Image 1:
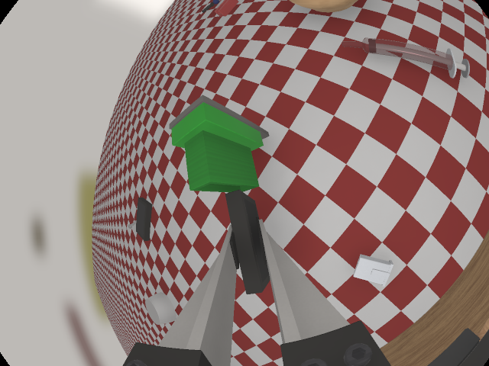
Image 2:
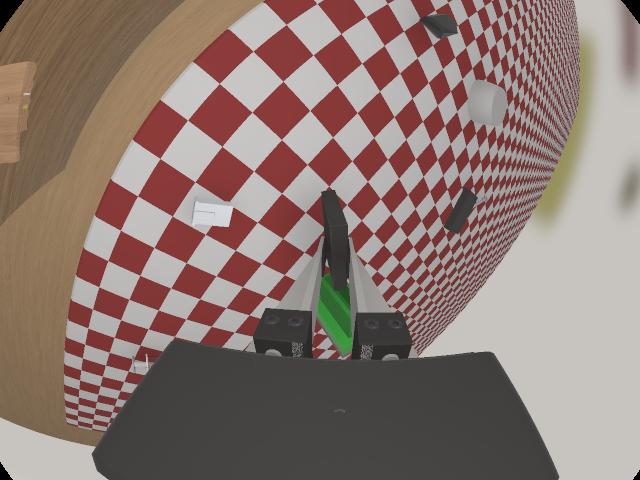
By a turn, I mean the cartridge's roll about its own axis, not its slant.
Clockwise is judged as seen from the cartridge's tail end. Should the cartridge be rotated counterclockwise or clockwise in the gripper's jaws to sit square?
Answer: clockwise

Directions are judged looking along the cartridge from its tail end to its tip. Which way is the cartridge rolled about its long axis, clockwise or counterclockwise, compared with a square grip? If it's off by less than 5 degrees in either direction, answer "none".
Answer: counterclockwise
